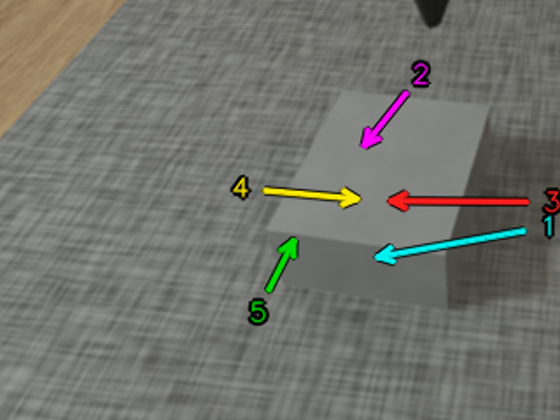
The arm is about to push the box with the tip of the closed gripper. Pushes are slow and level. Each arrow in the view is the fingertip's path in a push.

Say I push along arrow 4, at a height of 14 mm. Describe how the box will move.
It slides along with almost no turn.
